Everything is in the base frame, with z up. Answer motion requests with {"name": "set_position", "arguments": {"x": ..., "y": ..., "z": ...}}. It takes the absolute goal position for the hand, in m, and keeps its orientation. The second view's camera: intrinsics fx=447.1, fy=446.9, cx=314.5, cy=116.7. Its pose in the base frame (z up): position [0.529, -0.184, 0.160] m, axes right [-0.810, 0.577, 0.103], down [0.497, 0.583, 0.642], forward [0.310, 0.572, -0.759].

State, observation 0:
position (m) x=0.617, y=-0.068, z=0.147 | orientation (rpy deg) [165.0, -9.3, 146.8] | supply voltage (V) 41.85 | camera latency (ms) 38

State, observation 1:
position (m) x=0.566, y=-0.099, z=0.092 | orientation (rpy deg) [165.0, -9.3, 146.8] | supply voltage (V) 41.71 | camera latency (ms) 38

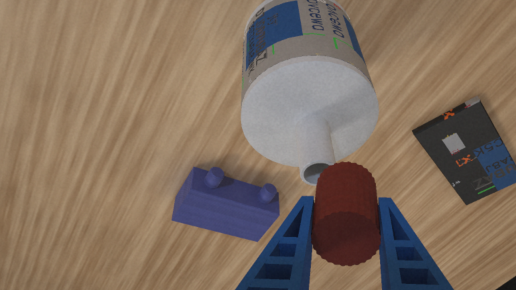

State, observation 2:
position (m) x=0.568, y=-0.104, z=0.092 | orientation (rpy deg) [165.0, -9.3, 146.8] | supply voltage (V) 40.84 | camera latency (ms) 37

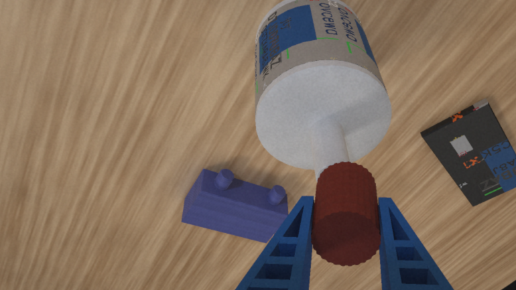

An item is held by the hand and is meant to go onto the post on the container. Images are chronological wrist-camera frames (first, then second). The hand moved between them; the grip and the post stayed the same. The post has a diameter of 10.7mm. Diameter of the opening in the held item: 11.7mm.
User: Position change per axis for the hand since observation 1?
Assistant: x=0.002, y=-0.005, z=0.000
